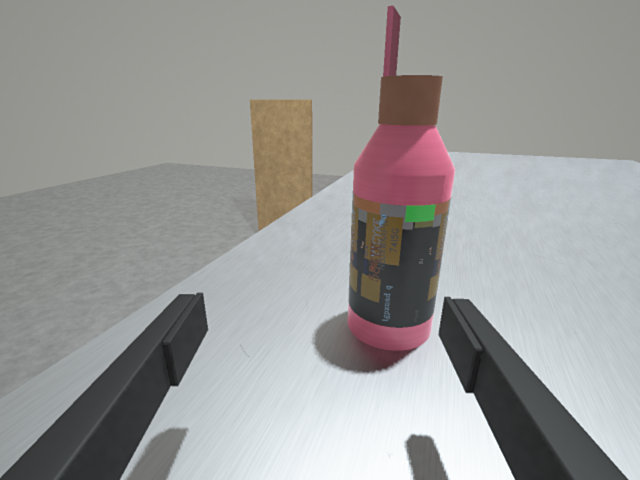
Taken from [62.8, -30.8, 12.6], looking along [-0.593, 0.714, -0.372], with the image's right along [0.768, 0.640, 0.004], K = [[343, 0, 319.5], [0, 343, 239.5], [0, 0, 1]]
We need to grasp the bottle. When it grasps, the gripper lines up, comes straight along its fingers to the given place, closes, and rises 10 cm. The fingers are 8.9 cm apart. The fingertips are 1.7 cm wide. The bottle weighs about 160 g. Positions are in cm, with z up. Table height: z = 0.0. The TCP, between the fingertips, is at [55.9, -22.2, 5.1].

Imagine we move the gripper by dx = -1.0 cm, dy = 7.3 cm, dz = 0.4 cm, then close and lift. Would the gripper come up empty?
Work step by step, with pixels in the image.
Open fingertips: [311, 241] and [475, 243]
Their height above the table: 5.5 cm
Way in: clear.
The fingers overlap it by 2.2 cm from their tips.
Width at the pads: 4.8 cm
Once gripped, the pads press on it about 10° from head-on.
Weight: about 160 g
Center of mass: [396, 234]
The pads can hold that.
Answer: No.

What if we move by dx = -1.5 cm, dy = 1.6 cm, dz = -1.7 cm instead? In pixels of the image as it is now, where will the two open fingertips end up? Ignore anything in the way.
[222, 316] and [416, 319]

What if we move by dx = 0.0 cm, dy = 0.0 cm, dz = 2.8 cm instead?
[196, 244] and [451, 248]

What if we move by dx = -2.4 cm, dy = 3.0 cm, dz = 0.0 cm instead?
[230, 265] and [415, 268]

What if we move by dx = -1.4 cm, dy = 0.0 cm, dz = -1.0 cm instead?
[190, 319] and [404, 323]

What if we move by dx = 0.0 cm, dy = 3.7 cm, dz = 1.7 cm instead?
[275, 241] and [479, 244]

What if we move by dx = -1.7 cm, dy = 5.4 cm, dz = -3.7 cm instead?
[280, 315] and [439, 318]

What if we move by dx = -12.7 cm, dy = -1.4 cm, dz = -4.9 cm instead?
[78, 313] and [220, 316]

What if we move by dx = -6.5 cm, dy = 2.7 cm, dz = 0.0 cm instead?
[181, 247] and [343, 249]
